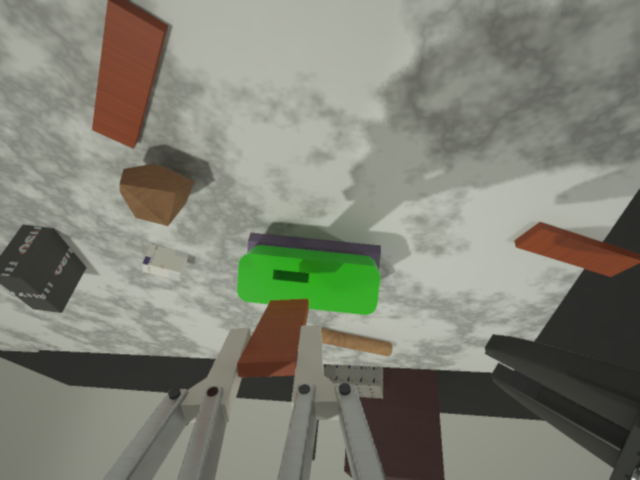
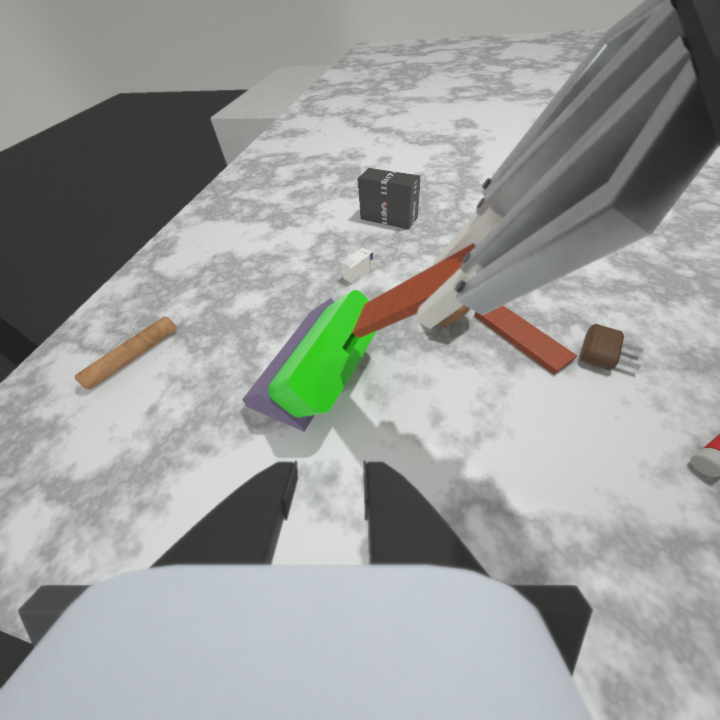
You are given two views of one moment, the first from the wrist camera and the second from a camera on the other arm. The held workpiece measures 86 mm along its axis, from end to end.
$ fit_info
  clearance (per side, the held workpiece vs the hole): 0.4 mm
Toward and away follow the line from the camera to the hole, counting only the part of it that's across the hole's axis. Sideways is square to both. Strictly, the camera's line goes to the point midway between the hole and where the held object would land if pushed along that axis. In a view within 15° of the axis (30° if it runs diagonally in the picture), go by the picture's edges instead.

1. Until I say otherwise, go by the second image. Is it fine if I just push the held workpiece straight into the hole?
Not yet. Roll the held workpiece 9 deg clockwise, as seen from its tail end. Move the held workpiece 8.7 mm down in the image and 8.1 mm away from the camera. Then guide it straight in.
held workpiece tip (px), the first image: [289, 304]
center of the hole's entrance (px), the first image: [290, 276]
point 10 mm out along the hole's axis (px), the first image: [288, 279]
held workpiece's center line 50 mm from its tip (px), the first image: [278, 334]
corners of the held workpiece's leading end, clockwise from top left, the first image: [270, 300], [308, 298], [309, 307], [271, 309]
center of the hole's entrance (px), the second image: [353, 338]
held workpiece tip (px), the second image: [361, 320]
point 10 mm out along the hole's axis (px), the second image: [361, 335]
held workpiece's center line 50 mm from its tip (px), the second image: [415, 294]
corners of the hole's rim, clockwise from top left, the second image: [357, 323], [364, 330], [349, 354], [342, 347]
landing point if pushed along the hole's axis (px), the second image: [340, 331]
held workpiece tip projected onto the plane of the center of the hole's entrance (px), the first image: [294, 292]
